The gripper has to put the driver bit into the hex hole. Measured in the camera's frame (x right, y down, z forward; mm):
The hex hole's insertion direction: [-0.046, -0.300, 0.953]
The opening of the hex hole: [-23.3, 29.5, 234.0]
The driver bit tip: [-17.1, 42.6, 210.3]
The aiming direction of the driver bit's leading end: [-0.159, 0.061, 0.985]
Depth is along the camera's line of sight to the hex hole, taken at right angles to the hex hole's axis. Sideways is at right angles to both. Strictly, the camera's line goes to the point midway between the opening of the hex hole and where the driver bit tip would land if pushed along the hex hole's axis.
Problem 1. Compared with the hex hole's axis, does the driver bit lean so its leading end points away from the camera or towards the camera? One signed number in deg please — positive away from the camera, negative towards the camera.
21
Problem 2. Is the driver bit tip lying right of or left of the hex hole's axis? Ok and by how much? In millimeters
right, 5.6 mm
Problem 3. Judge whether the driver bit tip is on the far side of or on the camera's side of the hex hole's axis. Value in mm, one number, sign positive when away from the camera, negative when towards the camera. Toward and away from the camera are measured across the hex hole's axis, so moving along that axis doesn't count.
4.8
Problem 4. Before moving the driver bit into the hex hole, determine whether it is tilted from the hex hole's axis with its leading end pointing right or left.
left
